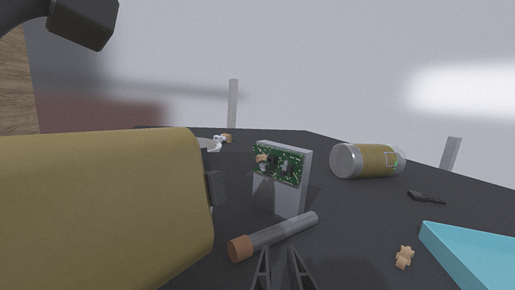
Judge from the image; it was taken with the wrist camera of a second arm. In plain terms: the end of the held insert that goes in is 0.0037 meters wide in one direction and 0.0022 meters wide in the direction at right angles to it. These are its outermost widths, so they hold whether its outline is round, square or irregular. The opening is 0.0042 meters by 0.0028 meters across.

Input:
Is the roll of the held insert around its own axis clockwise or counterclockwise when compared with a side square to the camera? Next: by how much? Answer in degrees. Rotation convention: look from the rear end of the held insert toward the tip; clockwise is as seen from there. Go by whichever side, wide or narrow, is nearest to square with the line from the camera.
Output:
Hard to tell from this view: probably between 9 degrees clockwise and 72 degrees counterclockwise. I'd look again from closer, or from another side.
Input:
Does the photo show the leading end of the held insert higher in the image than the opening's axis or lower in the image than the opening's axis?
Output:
Higher
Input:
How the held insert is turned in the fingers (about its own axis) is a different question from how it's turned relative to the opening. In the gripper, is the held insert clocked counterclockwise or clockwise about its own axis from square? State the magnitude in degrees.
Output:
Hard to tell from this view: probably between 54 degrees clockwise and 27 degrees counterclockwise. A closer look or another angle would help.
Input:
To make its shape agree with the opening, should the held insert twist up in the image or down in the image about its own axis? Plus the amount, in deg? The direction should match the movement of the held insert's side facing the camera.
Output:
Can't tell exactly from this view: somewhere between 14 degrees down and 95 degrees down. I'd look again from closer, or from another side.
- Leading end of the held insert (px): (267, 156)
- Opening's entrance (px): (269, 160)
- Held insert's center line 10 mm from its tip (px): (261, 158)
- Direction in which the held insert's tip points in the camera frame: [0.62, -0.12, 0.78]
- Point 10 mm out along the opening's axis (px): (264, 162)
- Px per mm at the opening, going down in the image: 1.0
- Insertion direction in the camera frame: [0.61, -0.12, 0.78]
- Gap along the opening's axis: 6 mm
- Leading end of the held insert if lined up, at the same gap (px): (266, 161)
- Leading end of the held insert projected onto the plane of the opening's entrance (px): (270, 155)
